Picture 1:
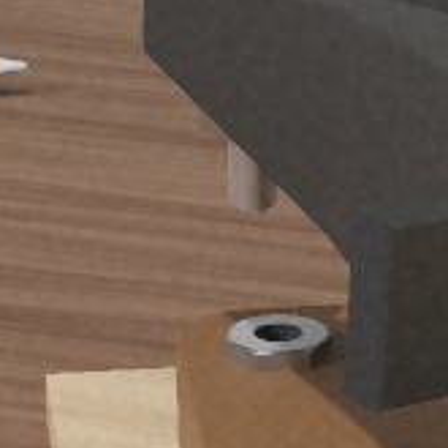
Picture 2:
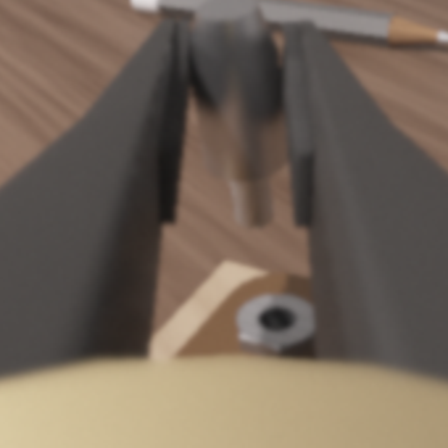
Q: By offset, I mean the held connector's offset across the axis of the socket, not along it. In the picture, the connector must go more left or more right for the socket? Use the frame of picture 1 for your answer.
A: More right
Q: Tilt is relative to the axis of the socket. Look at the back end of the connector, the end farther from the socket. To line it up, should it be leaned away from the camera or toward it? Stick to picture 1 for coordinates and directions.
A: Away
